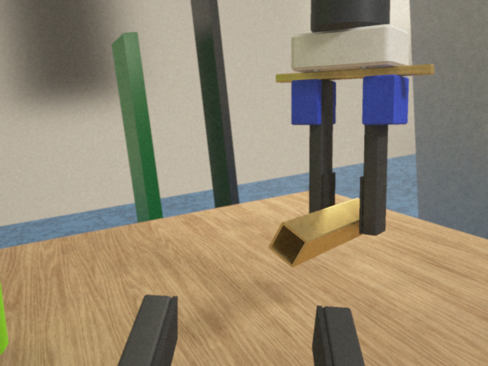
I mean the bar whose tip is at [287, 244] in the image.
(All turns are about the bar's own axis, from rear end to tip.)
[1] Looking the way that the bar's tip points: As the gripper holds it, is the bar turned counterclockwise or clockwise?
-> Counterclockwise

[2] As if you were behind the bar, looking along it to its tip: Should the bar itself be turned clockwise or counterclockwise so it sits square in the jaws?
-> Clockwise
